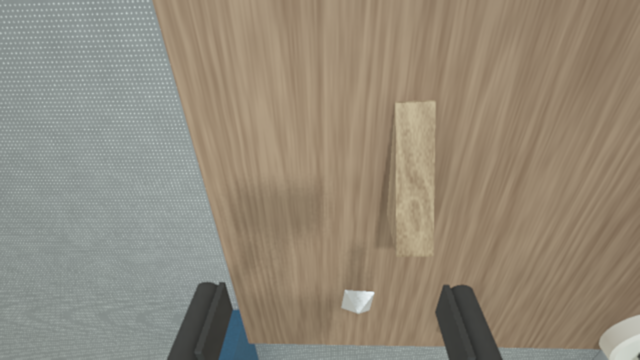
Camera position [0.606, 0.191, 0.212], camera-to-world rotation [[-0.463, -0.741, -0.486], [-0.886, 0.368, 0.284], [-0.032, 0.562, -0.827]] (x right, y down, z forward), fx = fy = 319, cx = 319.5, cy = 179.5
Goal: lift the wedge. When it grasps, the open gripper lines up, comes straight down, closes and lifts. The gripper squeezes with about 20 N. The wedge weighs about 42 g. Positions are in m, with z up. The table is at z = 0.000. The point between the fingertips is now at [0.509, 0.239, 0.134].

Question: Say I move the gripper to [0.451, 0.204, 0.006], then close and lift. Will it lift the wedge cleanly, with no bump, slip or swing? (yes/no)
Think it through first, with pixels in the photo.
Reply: Open fingertips: [353, 185] and [459, 185]
Their height above the table: 0.006 m
Way in: clear.
The fingers overlap it by 0.032 m from their tips.
Width at the pads: 0.026 m
Once gripped, the pads press on it head-on.
Weight: about 42 g
Center of mass: [410, 191], 0.002 m horizontally from the middle of where it's gripped
The pads can hold that.
Answer: yes

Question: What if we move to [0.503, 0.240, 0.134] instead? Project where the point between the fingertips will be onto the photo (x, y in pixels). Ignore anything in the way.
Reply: [337, 305]

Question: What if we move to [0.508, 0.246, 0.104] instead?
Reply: [320, 246]

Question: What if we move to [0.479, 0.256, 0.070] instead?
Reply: [330, 241]

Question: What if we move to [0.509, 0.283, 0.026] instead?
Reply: [277, 182]

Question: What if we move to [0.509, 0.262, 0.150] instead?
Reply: [277, 351]

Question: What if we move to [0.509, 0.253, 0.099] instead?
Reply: [308, 243]

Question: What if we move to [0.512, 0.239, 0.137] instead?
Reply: [329, 298]

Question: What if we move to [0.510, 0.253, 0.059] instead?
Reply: [310, 192]
